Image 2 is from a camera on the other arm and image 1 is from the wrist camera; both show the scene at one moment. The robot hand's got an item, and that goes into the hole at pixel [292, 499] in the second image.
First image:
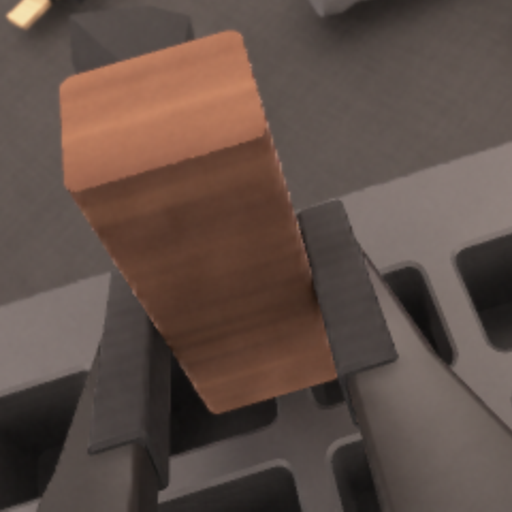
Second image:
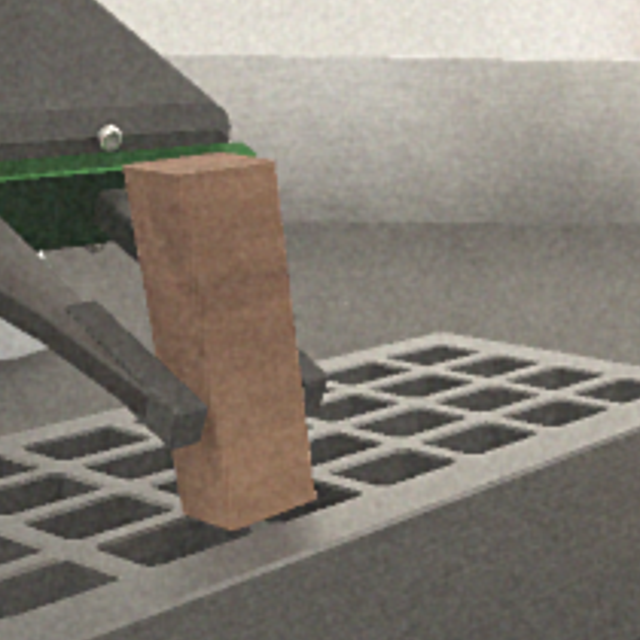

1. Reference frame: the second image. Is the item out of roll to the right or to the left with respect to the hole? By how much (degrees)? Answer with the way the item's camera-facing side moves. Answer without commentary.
0°

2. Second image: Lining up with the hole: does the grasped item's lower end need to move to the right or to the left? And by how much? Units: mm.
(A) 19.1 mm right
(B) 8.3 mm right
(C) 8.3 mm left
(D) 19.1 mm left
B

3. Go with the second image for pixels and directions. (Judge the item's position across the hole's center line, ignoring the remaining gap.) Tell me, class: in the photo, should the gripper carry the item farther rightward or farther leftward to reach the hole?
It should carry it farther rightward.

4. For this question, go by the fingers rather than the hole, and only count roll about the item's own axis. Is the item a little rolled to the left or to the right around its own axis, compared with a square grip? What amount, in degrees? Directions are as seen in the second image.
0°

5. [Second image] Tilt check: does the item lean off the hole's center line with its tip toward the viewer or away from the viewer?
Away

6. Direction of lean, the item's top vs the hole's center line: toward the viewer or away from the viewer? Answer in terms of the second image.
Toward

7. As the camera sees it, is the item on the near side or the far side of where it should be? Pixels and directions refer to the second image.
the near side

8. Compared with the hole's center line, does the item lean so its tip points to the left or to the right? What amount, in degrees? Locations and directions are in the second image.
Right, 1°

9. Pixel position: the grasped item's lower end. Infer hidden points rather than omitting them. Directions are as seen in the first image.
(265, 346)

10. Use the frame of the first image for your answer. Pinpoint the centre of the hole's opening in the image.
(199, 385)

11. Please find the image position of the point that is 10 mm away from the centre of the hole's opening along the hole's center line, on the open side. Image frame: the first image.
(181, 363)

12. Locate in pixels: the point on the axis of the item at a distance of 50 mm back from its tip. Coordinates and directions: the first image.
(188, 174)

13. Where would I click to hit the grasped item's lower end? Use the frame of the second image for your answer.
(249, 505)

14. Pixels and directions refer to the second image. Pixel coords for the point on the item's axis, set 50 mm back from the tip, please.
(211, 242)

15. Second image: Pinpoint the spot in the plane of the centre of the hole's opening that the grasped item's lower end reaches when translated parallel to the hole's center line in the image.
(251, 517)

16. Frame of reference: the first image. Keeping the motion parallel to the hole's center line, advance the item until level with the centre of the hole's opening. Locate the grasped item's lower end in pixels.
(268, 352)

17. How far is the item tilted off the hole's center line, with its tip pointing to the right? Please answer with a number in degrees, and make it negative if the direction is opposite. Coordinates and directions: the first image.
-2
